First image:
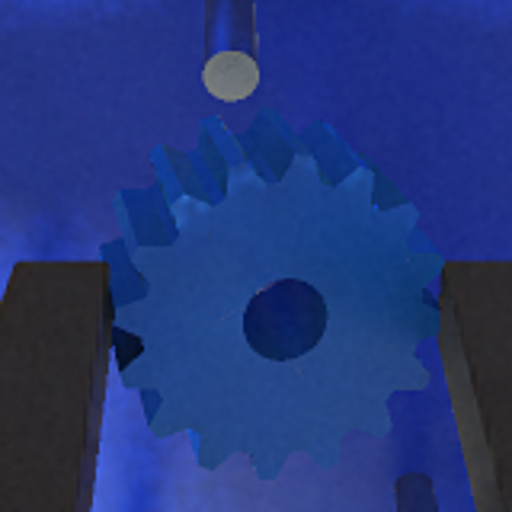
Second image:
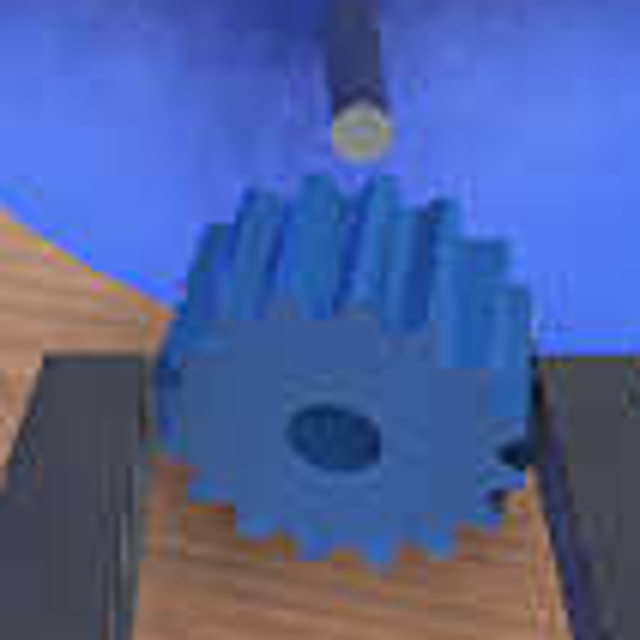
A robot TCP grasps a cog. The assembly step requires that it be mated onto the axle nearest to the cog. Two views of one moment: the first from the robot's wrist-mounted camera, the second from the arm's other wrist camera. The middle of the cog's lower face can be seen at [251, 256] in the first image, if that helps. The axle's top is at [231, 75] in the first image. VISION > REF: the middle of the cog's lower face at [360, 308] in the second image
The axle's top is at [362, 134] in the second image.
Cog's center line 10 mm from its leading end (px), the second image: [344, 387]
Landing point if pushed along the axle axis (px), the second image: [345, 121]
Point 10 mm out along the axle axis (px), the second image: [366, 173]
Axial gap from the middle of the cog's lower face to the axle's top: 0.040 m
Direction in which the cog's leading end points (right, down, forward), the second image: [0.19, -0.53, 0.83]
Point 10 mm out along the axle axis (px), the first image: [231, 110]

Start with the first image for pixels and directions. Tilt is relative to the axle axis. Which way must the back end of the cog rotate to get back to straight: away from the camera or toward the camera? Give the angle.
Away from the camera, 12°
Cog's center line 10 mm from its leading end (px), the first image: [271, 294]

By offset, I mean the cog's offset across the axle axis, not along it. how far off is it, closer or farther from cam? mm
farther, 2 mm

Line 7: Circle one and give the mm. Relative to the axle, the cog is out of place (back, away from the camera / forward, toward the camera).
Back, away from the camera, 2 mm

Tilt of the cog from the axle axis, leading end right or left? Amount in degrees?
11° left
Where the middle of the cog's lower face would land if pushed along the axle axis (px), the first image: [245, 86]

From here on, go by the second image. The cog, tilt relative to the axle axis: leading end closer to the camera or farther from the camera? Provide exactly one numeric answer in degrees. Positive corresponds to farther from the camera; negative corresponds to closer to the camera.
-11
